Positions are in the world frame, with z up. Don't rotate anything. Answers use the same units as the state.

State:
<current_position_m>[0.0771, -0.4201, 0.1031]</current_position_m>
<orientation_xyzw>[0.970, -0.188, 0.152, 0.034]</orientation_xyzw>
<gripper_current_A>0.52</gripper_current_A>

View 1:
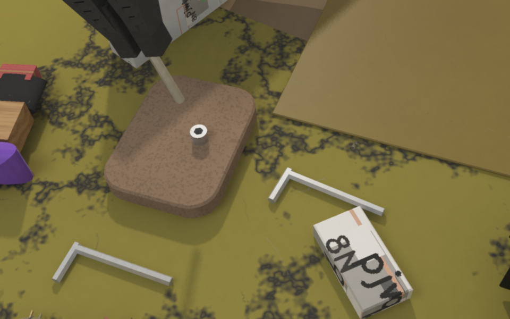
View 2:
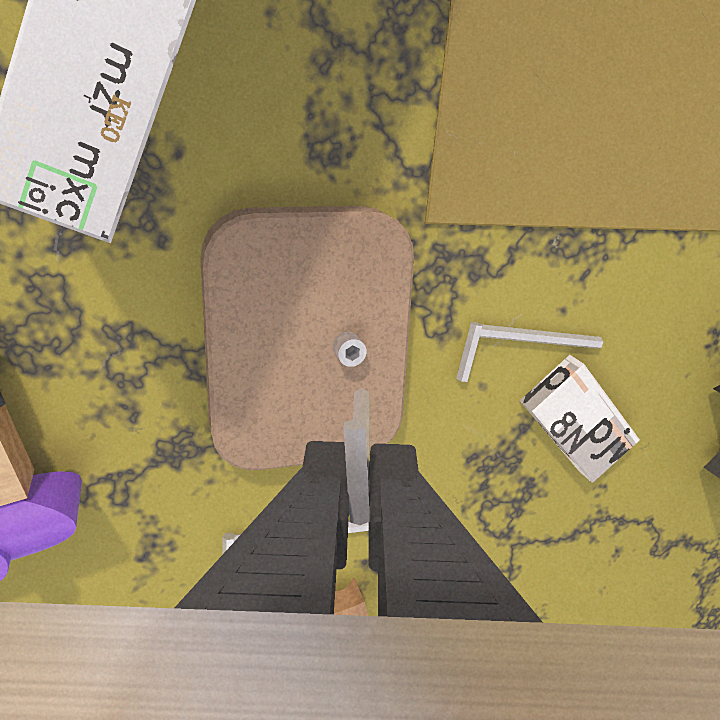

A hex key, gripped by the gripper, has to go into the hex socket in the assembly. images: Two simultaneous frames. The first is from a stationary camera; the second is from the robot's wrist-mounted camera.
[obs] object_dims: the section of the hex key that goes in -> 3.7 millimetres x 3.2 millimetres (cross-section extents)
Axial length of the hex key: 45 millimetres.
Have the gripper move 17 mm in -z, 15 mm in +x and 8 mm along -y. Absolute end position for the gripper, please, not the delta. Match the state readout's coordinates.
[0.0921, -0.4281, 0.0861]
